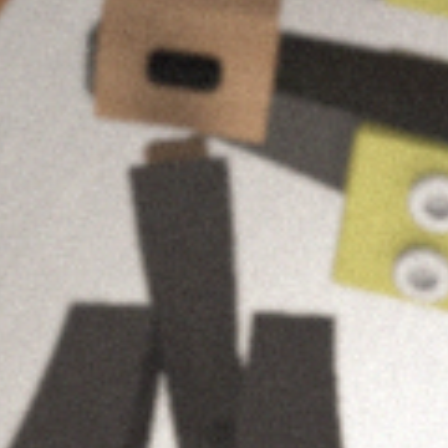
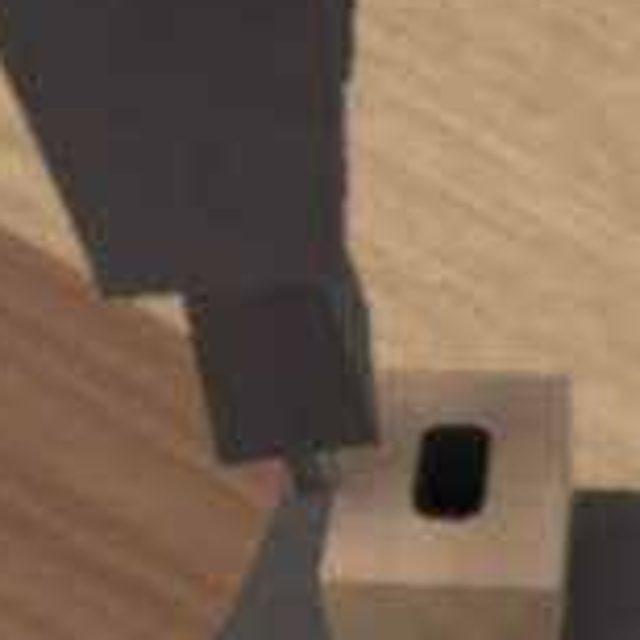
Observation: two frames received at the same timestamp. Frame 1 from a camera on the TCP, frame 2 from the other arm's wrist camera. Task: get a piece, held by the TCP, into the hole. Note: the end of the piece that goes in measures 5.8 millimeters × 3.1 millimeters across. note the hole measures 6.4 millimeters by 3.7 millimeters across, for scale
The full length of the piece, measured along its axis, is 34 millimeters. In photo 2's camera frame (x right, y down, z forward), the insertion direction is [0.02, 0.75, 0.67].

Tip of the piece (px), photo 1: (176, 150)
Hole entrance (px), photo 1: (184, 70)
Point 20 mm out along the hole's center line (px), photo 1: (153, 212)
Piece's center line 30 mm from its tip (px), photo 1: (205, 403)
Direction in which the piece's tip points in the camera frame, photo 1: [-0.11, -0.55, 0.83]
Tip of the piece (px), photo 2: (315, 453)
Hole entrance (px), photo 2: (451, 470)
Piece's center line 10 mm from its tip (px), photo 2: (285, 347)
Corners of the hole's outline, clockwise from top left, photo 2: (423, 424), (492, 426), (482, 520), (409, 517)
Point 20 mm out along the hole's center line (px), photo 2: (429, 183)
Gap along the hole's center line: 1.2 mm
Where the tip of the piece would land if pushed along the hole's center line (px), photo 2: (318, 468)
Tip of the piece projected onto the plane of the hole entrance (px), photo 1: (178, 141)
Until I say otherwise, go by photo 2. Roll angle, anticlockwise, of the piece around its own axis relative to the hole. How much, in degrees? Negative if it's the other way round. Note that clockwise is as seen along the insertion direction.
10
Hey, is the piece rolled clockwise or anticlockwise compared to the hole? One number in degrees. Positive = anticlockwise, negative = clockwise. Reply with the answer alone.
10
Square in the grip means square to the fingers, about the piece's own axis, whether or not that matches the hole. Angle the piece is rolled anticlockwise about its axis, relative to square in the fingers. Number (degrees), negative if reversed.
4
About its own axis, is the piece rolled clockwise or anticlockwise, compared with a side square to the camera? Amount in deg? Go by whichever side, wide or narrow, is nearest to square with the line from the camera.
Clockwise, 11 degrees
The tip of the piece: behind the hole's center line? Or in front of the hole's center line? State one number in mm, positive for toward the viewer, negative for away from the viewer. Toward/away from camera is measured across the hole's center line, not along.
-1.4
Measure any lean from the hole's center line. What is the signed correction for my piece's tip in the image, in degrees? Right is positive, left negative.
-3°
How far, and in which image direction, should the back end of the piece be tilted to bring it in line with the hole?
3° to the right
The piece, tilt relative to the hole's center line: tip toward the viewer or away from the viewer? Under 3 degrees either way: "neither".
Away
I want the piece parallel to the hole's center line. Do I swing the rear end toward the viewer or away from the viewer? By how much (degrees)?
Away, 10 degrees
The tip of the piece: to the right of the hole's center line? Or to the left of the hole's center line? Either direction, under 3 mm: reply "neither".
Left
